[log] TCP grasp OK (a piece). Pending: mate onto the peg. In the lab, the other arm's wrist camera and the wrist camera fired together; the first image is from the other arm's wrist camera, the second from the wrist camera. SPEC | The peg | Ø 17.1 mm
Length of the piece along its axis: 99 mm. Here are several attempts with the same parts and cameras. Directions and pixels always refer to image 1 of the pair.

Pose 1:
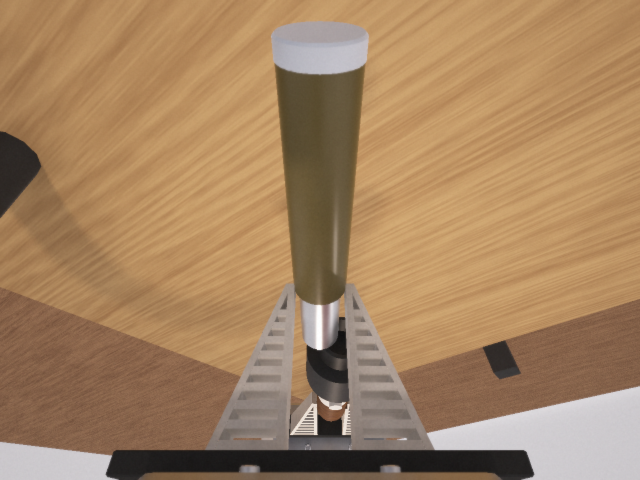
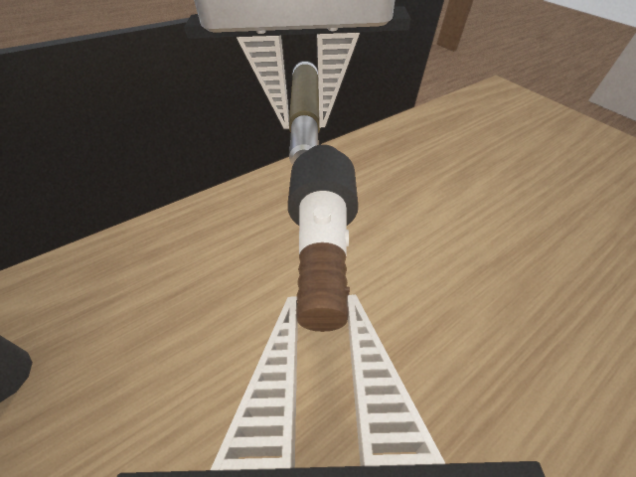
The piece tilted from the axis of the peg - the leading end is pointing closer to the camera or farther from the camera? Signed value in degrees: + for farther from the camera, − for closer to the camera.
-2
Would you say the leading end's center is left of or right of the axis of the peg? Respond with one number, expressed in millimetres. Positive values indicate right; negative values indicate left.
11
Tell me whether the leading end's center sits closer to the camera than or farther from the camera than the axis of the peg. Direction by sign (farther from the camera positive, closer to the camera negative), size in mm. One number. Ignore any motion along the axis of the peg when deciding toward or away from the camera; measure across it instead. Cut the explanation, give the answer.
1
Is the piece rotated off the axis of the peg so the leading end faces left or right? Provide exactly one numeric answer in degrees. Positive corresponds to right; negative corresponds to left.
2
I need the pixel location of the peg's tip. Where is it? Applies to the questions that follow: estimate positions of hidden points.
(319, 334)

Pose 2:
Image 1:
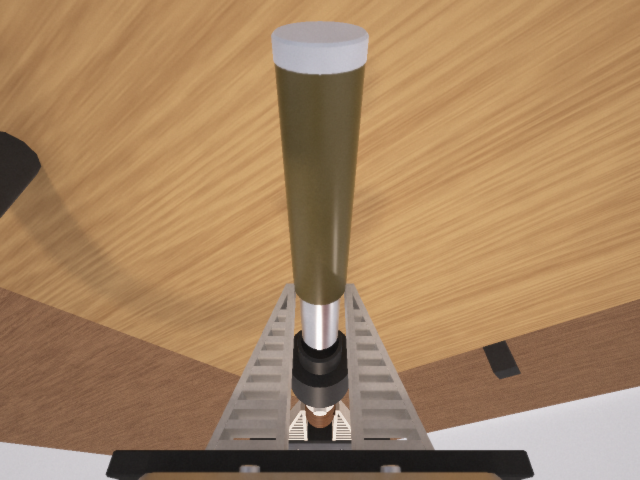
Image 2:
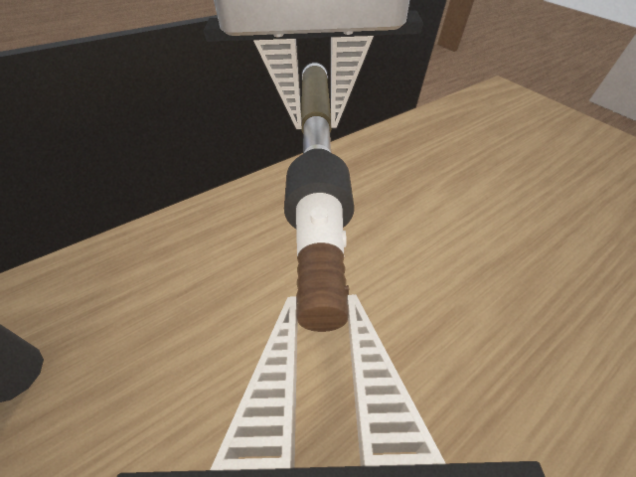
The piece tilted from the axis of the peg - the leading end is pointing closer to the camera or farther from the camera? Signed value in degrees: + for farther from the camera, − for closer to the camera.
0
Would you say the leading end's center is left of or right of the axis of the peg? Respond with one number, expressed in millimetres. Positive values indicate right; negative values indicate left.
0
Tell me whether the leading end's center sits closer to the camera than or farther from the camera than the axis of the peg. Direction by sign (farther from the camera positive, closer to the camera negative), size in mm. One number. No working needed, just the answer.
0
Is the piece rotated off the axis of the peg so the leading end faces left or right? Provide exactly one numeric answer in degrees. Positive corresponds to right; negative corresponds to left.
0
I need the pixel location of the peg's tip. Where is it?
(319, 334)
